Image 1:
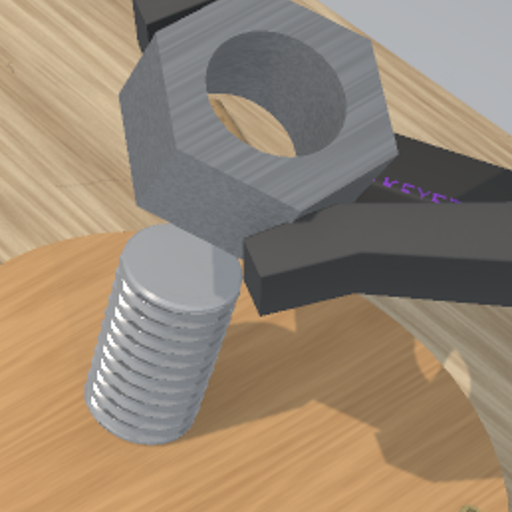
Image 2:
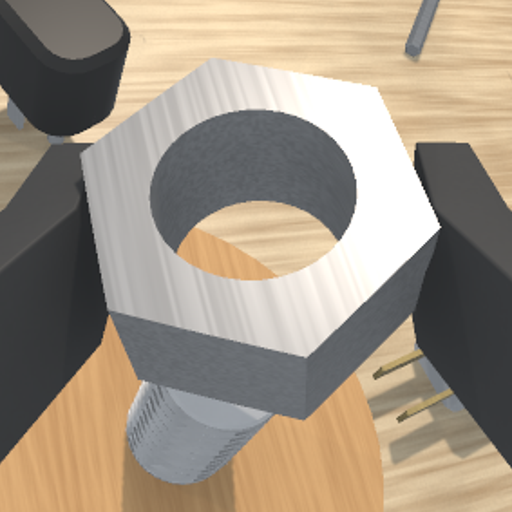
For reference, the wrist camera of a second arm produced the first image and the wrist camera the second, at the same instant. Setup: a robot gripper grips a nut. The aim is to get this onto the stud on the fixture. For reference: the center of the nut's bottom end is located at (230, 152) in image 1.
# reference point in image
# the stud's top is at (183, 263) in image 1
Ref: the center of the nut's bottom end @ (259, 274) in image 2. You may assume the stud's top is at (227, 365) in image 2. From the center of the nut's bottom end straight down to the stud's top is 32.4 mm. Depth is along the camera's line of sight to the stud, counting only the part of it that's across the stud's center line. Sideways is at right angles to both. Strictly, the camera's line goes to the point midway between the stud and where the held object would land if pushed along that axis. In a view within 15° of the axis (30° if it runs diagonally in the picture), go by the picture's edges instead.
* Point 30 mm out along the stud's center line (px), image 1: (218, 148)
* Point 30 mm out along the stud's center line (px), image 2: (280, 288)
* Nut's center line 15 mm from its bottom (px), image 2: (254, 214)
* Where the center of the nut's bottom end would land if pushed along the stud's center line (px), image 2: (205, 360)
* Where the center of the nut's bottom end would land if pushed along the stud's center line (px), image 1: (190, 278)

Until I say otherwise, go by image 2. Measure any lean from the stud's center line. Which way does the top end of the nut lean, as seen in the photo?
Left

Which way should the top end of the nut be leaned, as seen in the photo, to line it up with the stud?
Right

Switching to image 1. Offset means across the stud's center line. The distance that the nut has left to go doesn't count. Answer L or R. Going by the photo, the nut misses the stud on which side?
R
